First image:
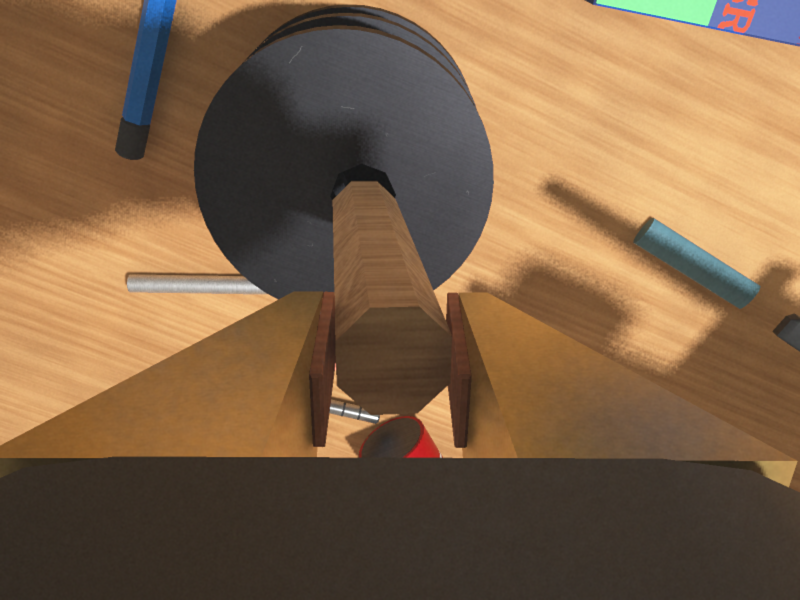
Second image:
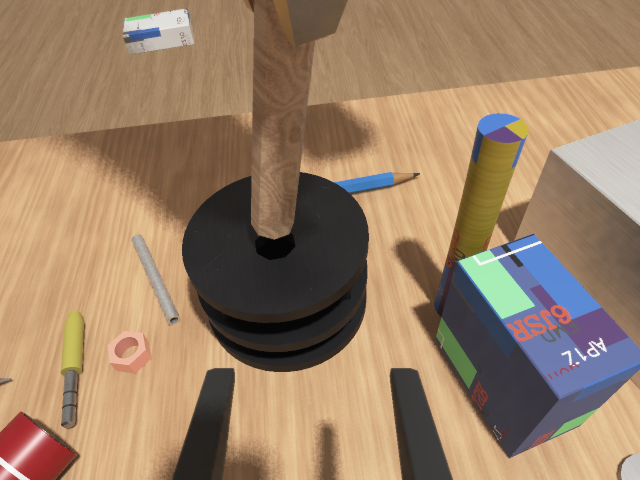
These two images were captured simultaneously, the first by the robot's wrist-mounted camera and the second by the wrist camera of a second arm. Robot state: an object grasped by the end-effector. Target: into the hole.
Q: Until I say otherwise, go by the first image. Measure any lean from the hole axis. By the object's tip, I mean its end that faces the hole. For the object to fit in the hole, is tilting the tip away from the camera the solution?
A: No

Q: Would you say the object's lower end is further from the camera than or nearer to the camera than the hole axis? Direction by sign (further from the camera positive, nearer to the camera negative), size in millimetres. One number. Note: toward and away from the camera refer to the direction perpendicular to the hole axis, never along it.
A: -0.5

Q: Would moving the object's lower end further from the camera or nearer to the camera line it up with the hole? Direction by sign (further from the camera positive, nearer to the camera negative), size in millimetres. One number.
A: 0.5

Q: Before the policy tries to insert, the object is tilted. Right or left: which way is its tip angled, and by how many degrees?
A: Left, 4 degrees
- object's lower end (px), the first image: [364, 212]
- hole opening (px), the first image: [363, 195]
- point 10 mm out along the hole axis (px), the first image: [362, 206]
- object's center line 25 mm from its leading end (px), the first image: [368, 233]
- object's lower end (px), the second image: [272, 223]
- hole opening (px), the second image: [275, 243]
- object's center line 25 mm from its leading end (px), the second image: [275, 183]
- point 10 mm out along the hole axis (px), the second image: [272, 230]
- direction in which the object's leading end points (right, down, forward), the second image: [-0.11, 0.65, 0.76]
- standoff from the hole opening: 15.7 mm
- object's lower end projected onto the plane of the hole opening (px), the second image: [276, 244]
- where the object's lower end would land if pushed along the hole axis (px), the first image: [366, 194]

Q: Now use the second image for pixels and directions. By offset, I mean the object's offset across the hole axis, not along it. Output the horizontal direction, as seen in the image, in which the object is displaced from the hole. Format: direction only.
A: right

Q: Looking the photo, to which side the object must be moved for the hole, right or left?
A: Left
